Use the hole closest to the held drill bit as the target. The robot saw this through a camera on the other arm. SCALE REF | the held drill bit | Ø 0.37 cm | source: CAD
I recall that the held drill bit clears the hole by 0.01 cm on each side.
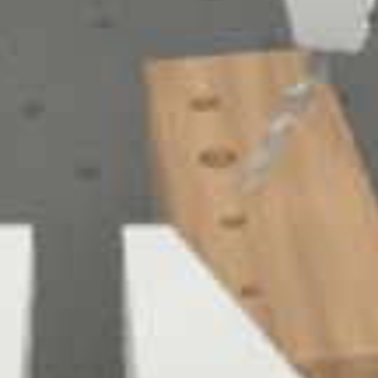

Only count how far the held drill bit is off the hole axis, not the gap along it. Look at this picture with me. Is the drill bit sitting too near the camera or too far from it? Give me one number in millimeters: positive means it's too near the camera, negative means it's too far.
-4.4 mm

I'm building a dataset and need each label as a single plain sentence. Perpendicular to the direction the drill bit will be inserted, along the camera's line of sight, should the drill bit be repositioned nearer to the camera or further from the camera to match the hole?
It should be repositioned nearer to the camera.

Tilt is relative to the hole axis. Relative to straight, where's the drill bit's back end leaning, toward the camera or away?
It's leaning toward the camera.

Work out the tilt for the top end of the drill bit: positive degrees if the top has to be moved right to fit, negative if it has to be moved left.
-20°

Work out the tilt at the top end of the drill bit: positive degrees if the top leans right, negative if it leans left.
+20°

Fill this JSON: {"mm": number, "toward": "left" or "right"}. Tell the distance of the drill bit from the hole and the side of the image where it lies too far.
{"mm": 2.2, "toward": "right"}

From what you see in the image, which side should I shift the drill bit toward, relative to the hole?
The left

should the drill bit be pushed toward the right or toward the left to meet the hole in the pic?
toward the left
